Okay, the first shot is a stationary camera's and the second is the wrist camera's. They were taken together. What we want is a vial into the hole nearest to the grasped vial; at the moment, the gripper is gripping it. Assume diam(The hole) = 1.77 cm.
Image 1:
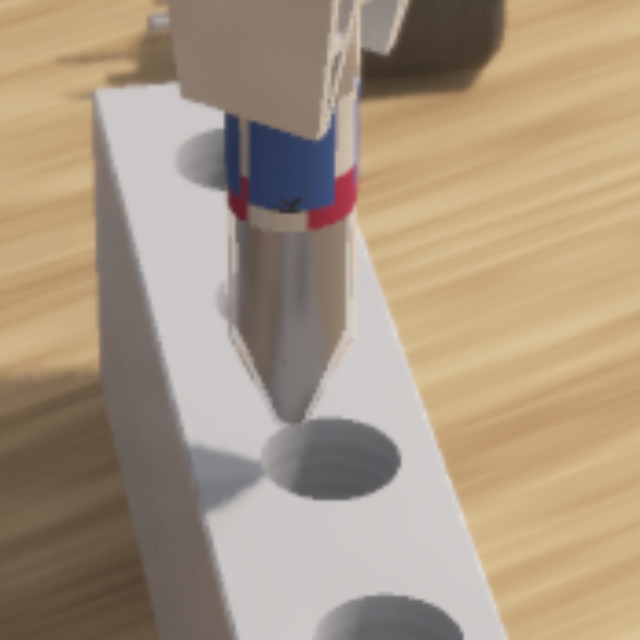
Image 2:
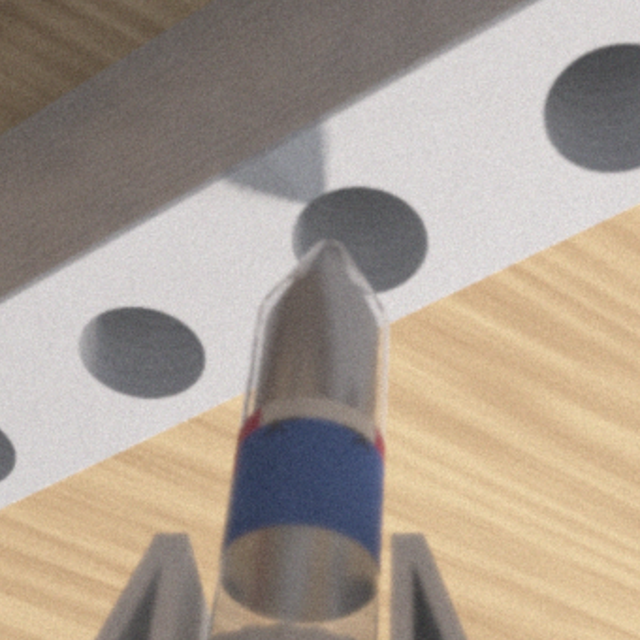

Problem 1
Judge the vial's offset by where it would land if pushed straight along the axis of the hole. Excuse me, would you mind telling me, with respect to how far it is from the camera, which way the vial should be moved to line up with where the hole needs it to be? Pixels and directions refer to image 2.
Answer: Farther from the camera
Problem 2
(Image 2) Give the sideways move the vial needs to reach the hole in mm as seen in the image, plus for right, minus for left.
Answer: +3.7 mm
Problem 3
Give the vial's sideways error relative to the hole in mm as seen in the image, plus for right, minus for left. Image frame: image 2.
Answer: -3.7 mm
